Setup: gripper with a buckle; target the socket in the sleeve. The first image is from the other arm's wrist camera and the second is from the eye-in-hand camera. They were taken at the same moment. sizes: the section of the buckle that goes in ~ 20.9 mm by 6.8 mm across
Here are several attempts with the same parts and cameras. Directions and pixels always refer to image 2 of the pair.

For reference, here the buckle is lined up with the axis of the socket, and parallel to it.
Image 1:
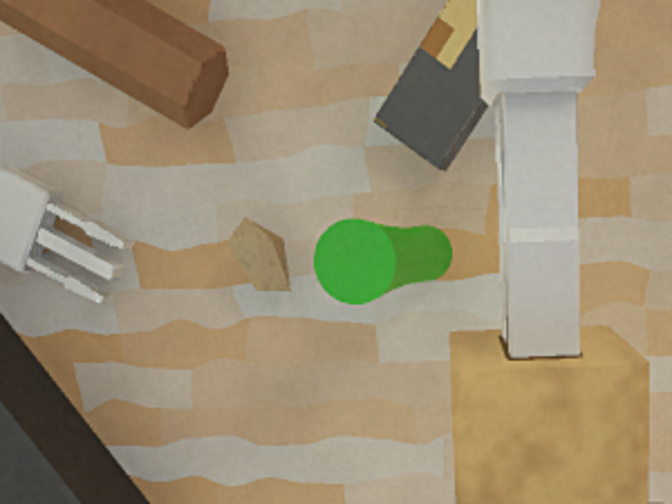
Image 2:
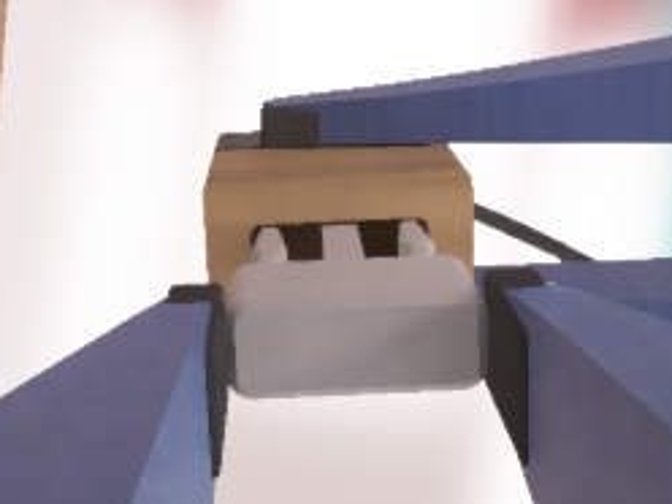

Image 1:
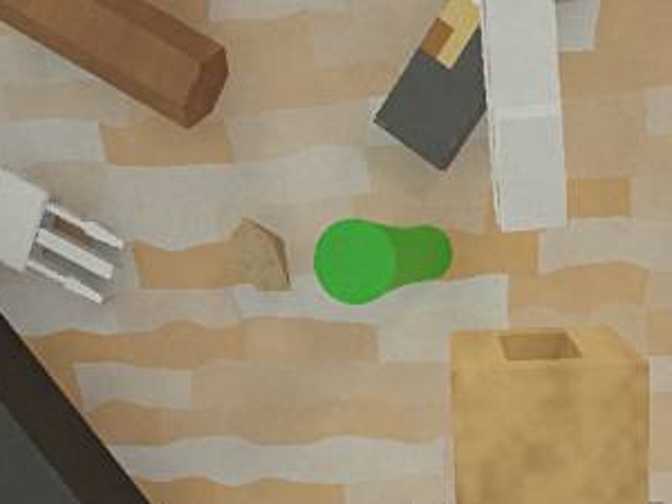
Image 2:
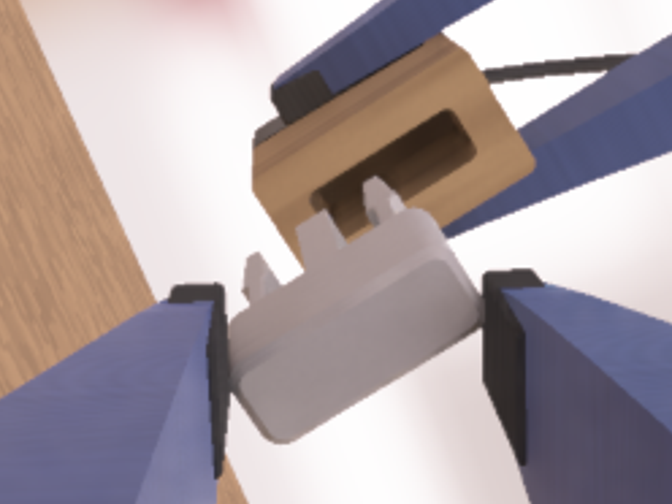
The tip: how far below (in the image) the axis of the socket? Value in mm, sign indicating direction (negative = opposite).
5.8
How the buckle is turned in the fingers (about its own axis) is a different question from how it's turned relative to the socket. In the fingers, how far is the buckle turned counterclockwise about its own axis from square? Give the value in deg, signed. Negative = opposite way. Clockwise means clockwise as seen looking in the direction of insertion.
29.7
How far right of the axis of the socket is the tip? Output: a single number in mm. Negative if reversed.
-9.1
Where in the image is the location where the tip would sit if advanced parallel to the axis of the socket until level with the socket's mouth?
(321, 219)
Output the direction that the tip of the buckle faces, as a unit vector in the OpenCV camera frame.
[-0.03, -0.29, 0.96]

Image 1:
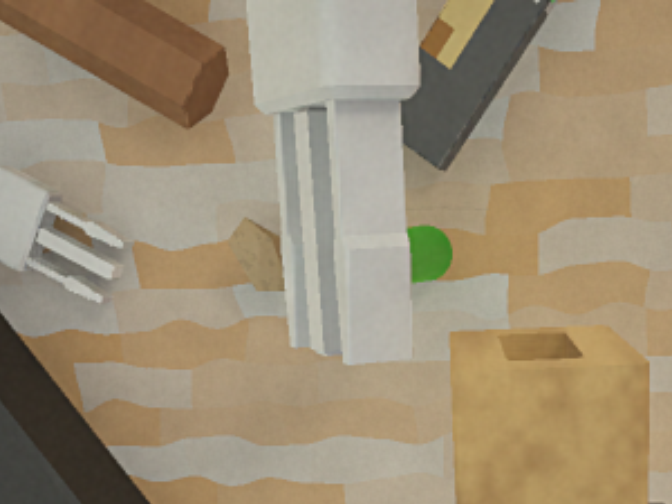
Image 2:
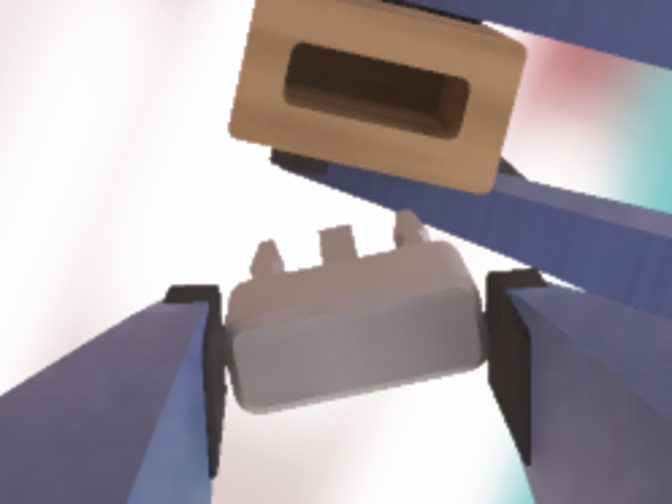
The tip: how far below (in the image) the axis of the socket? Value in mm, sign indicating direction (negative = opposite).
19.4
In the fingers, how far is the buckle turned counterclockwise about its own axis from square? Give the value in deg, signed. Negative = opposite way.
9.5
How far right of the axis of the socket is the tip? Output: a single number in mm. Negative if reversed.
-4.0
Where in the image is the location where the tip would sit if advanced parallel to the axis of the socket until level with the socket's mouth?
(339, 251)
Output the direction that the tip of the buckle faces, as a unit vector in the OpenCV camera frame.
[0.01, -0.25, 0.97]

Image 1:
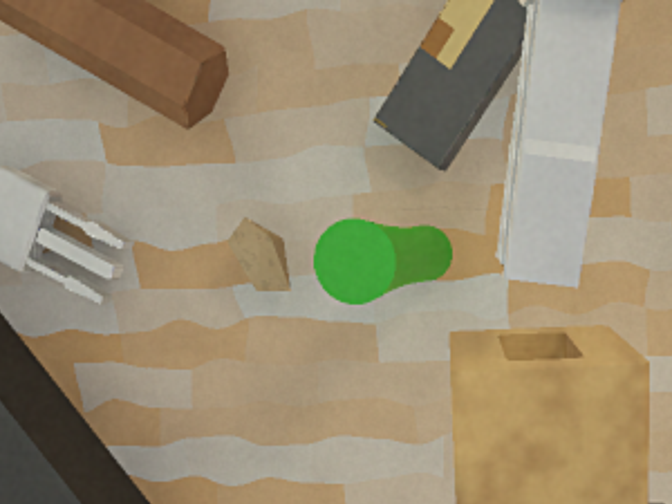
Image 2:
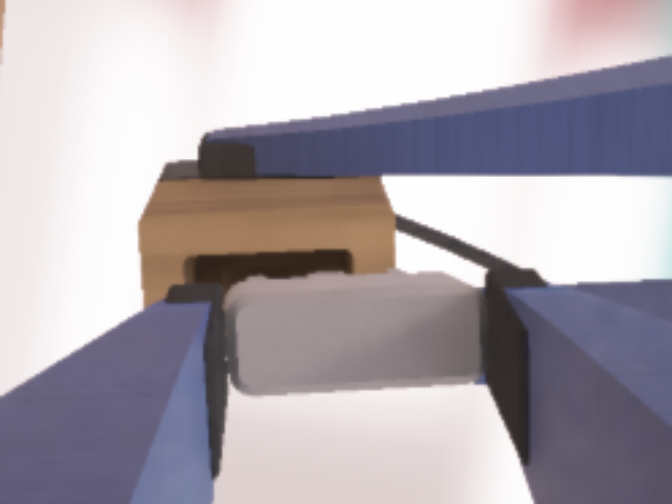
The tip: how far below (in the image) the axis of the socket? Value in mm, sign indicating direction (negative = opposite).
0.3
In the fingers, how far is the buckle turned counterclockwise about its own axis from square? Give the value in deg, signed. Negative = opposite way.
0.2
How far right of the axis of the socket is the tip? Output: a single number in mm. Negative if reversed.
7.0
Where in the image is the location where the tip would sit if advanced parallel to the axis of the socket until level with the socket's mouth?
(323, 284)
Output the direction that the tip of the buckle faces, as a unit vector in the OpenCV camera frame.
[-0.03, -0.10, 1.00]

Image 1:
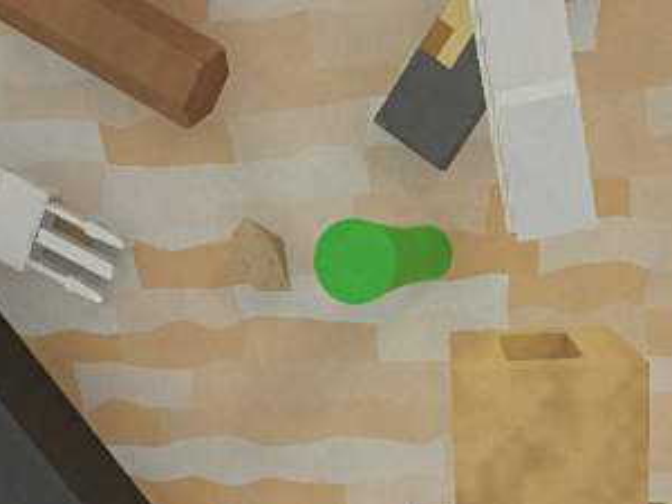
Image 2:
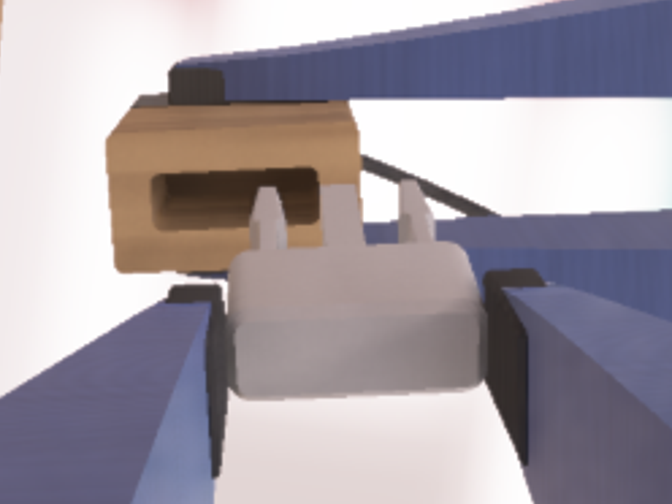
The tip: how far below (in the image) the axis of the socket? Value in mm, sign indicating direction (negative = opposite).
-1.0
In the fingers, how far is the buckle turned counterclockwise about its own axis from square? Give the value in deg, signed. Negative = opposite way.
0.0
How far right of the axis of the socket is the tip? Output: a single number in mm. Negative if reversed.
12.8
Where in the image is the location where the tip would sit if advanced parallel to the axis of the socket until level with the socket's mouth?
(334, 192)
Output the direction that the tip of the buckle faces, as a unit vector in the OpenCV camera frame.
[0.01, -0.39, 0.92]
